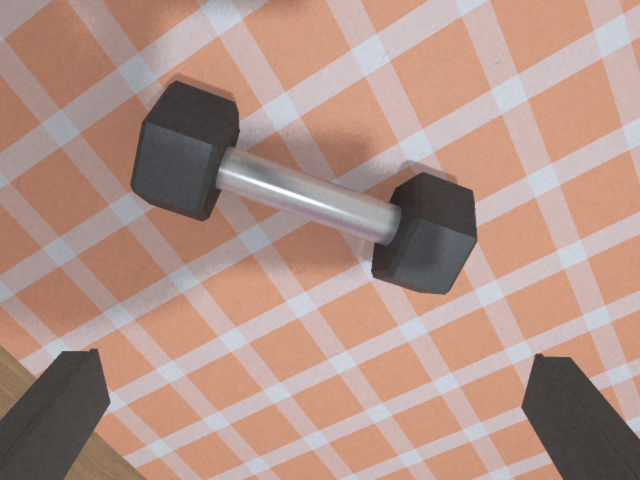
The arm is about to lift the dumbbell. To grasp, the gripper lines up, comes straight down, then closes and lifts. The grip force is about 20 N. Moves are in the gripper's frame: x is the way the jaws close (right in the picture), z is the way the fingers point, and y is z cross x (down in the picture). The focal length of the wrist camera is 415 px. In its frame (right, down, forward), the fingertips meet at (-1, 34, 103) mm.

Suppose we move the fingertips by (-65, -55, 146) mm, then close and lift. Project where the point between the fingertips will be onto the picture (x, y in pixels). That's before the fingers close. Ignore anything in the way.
(194, 96)

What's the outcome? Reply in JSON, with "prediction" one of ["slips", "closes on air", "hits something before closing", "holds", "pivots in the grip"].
{"prediction": "slips"}
